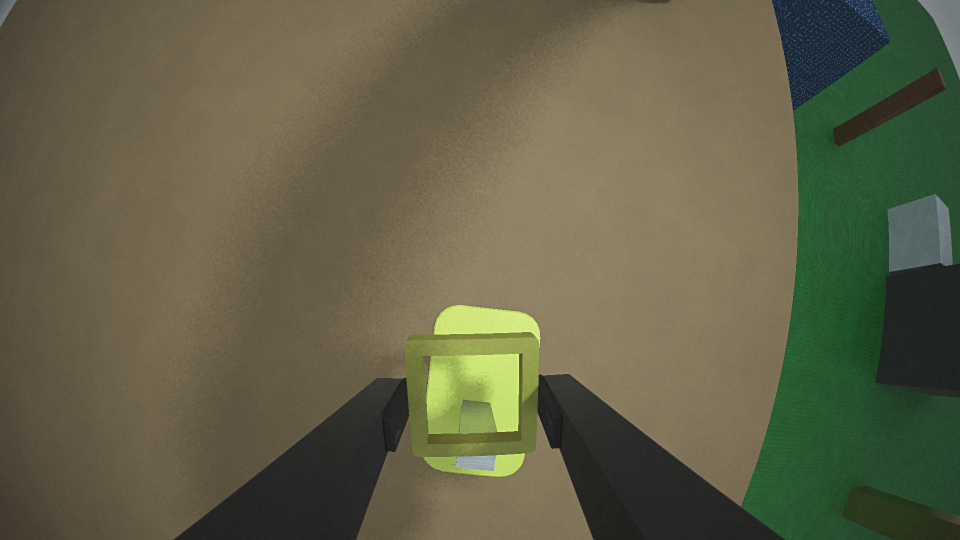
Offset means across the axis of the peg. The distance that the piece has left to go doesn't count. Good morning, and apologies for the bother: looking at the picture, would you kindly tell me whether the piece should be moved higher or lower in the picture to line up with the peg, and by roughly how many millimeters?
Lower, by 23.6 mm

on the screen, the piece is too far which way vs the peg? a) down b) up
b

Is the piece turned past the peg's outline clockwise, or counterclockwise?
counterclockwise

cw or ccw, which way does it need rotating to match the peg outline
cw

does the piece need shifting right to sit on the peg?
yes

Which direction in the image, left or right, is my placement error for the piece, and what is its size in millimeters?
Left, 1.5 mm

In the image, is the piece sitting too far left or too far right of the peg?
Left

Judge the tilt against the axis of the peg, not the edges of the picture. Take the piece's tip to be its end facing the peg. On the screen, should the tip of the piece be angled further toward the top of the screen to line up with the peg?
No

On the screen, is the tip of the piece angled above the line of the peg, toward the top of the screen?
Yes

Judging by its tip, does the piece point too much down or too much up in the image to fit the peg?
up
